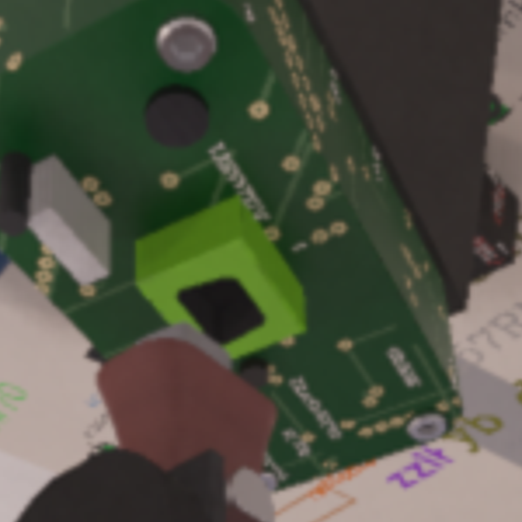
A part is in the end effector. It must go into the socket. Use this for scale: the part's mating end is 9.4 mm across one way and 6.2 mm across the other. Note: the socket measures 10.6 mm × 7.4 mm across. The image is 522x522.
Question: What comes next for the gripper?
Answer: Tilt the part's back end 3° towards the camera, pivoting on its tip. Turn it 10° clockwise, as seen from its back end. Shift the part 4.1 mm right and 8.9 mm away from the camera. Then guide it straight in.
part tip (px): (185, 350)
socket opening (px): (223, 310)
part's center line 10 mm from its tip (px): (190, 434)
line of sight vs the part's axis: 52°
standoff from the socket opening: 13.6 mm
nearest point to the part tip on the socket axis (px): (227, 405)
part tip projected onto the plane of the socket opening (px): (184, 252)
